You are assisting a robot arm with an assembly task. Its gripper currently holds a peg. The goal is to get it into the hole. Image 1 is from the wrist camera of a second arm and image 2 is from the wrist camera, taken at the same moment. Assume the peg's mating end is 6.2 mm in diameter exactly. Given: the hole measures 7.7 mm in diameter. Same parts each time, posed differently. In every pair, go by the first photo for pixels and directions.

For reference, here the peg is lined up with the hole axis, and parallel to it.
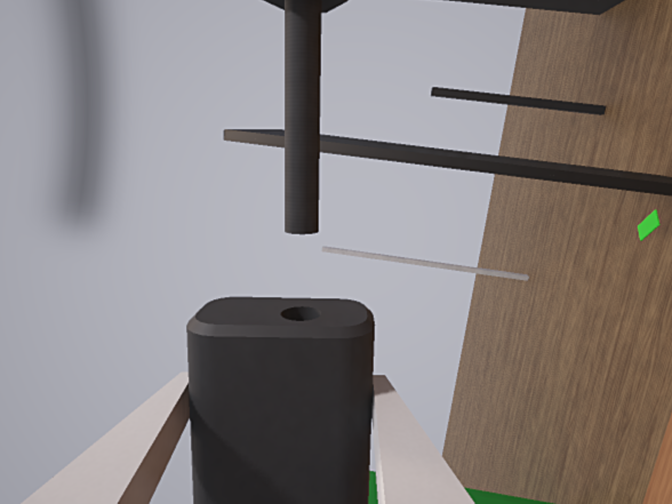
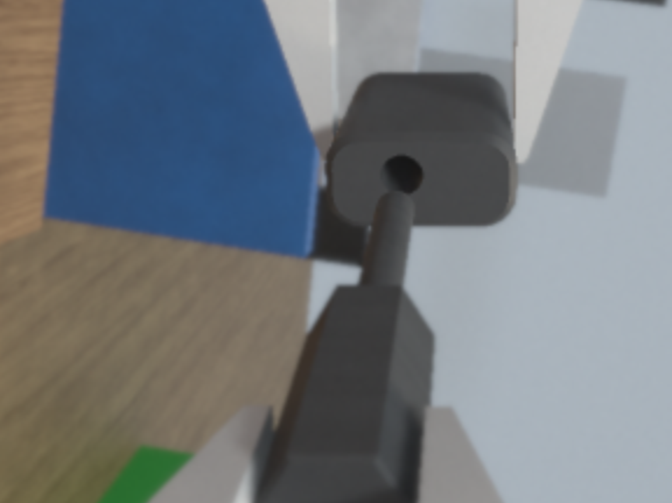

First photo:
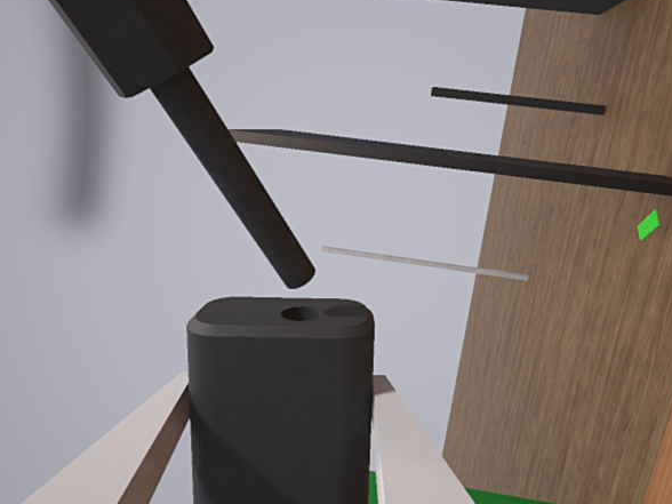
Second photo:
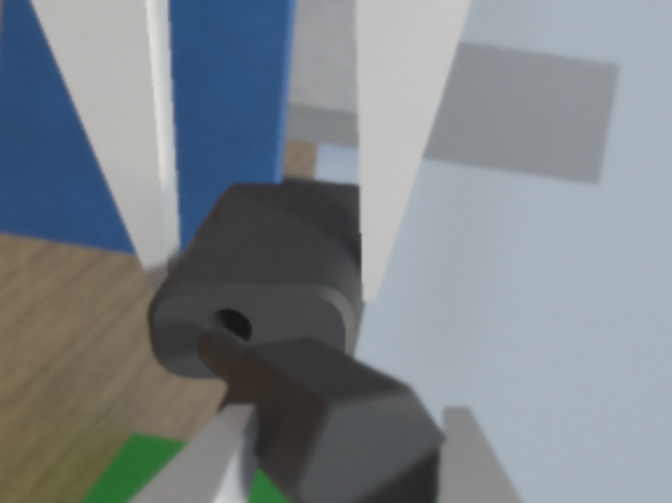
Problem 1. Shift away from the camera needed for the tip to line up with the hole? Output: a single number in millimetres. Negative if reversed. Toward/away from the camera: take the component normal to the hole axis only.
1.3

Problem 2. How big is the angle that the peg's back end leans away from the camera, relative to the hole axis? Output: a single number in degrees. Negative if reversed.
-20.1

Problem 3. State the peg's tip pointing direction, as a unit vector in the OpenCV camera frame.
[0.41, 0.77, 0.49]
